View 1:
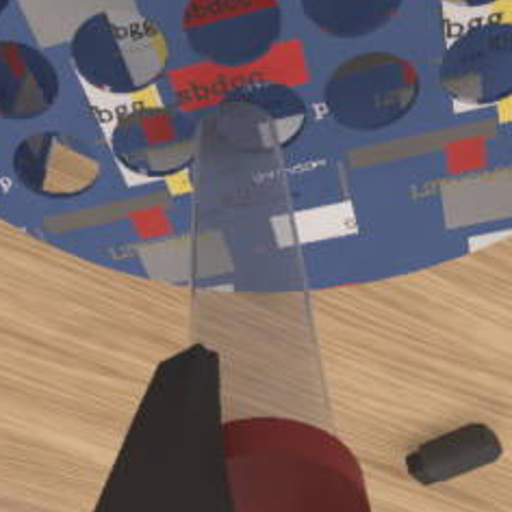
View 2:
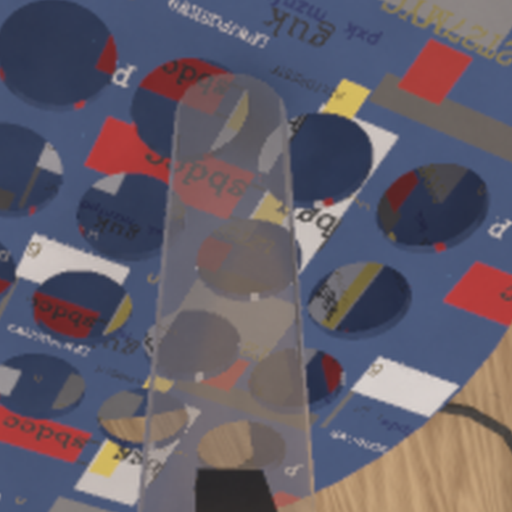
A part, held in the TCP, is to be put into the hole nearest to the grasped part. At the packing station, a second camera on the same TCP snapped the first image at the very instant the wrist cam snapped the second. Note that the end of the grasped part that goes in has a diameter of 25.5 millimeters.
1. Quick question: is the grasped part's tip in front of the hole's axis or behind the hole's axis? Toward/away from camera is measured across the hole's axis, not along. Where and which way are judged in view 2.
behind
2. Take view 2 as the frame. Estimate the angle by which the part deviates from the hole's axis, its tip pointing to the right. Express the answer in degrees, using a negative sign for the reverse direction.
5.9
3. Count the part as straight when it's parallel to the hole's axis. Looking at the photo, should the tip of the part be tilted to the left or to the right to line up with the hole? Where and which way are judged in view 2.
To the left.
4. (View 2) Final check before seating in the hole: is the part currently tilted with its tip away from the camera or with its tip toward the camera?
It is tilted with its tip 6.2° toward the camera.
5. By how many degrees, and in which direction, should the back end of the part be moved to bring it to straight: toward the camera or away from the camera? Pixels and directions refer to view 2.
6.2°, toward the camera
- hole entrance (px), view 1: (260, 118)
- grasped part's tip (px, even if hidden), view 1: (236, 137)
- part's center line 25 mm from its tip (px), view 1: (239, 180)
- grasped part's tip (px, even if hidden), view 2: (230, 117)
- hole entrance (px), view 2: (190, 111)
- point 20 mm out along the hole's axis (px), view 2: (194, 157)
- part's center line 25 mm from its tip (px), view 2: (229, 187)
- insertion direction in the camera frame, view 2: [0.02, -0.54, 0.84]
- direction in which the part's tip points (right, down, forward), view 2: [0.10, -0.64, 0.76]
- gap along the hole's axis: 2 mm
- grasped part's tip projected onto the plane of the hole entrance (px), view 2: (230, 113)
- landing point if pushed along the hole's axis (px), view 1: (235, 133)
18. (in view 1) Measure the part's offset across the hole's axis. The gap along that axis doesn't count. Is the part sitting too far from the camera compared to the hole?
Yes
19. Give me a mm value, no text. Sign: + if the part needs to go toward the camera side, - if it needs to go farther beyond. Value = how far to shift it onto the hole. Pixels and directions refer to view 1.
5
